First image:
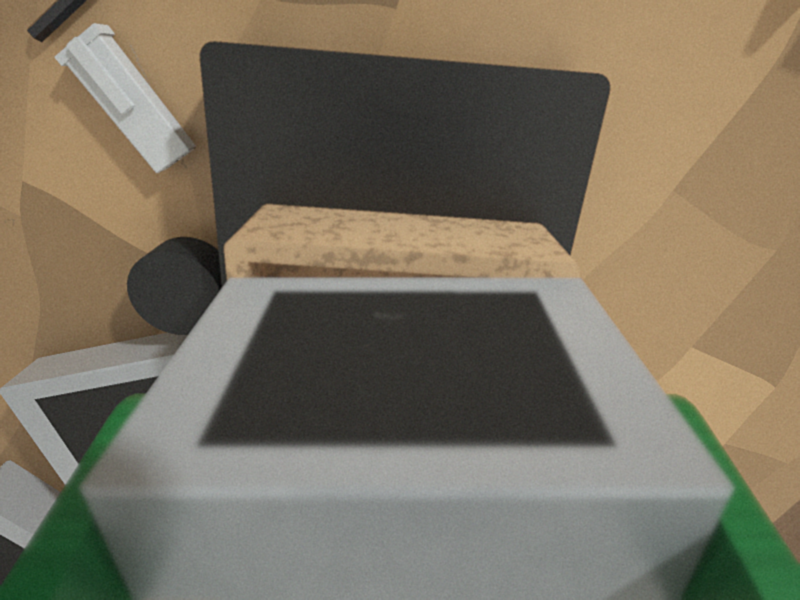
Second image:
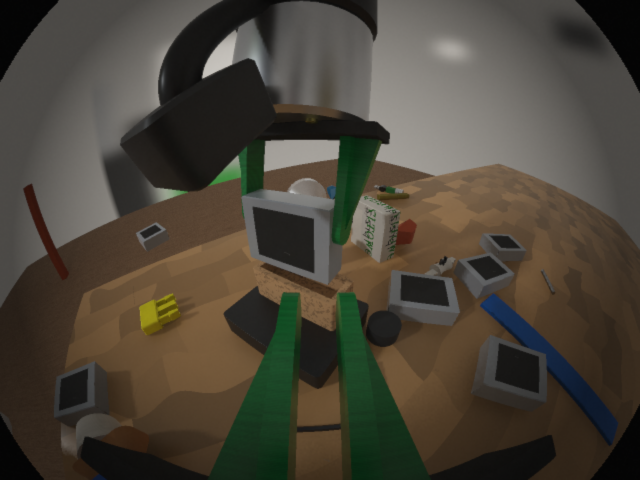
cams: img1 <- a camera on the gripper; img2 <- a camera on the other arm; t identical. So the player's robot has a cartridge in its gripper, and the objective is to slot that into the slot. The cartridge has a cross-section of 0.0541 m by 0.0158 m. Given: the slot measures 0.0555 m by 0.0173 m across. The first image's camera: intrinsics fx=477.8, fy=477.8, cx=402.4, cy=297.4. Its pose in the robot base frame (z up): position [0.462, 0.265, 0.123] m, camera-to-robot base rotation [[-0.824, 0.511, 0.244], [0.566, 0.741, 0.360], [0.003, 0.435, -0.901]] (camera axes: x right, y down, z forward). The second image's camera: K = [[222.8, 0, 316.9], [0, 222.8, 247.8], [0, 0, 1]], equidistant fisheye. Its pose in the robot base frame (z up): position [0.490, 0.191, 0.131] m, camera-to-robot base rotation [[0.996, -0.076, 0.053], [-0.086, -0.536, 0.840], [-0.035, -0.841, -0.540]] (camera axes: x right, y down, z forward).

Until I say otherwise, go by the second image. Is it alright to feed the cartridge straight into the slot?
No. Swing the cartridge's back end 2° left and 2° closer to the camera, pivoting on its leading end. Turn it 4° clockwise, as seen from its back end. Shift the cartridge 3.5 mm right and 3.2 mm farther from the camera. Then push it straight in.

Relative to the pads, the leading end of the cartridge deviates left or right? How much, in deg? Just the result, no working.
0°
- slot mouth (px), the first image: [400, 314]
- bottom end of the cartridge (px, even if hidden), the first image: [405, 319]
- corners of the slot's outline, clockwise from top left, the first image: [247, 261], [555, 282], [537, 362], [253, 344]
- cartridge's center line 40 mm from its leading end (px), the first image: [406, 551]
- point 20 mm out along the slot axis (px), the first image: [400, 376]
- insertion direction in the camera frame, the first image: [0.00, -0.43, 0.90]
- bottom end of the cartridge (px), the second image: [293, 263]
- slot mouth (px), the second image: [300, 273]
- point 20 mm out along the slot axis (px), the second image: [297, 246]
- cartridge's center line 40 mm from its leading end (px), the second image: [288, 197]
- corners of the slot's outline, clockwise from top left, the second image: [259, 266], [276, 254], [346, 281], [331, 298]
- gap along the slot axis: 10.7 mm
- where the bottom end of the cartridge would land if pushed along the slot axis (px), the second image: [295, 277]
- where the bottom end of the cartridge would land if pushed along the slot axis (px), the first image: [404, 292]
